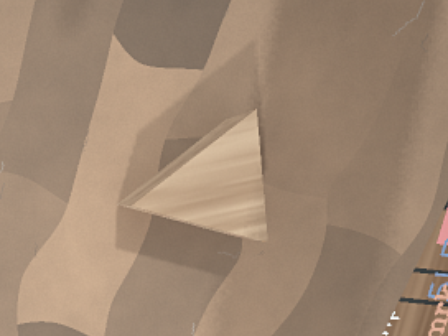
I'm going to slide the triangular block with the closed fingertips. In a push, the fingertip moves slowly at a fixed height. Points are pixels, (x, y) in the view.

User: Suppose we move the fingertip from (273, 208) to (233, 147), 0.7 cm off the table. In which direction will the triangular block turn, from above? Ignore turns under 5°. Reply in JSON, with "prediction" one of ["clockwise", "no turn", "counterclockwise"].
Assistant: {"prediction": "counterclockwise"}
